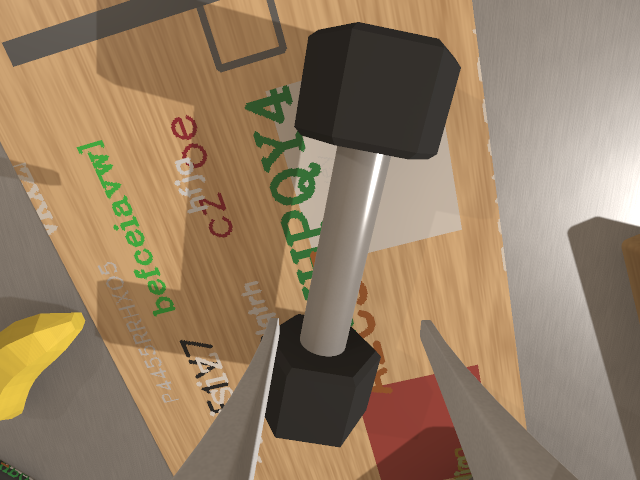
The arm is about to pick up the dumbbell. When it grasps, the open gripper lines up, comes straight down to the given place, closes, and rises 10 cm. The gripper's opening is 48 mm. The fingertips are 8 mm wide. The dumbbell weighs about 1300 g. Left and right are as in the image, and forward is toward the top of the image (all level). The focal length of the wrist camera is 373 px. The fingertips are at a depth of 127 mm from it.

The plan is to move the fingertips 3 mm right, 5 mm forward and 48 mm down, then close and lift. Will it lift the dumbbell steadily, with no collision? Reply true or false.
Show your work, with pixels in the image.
Open fingertips: [297, 261] and [401, 263]
Their height above the table: 36 mm
Way in: clear.
The fingers overlap it by 4 mm from their tips.
They meet a corner or a slope.
That's too steep for friction to hold.
Answer: false
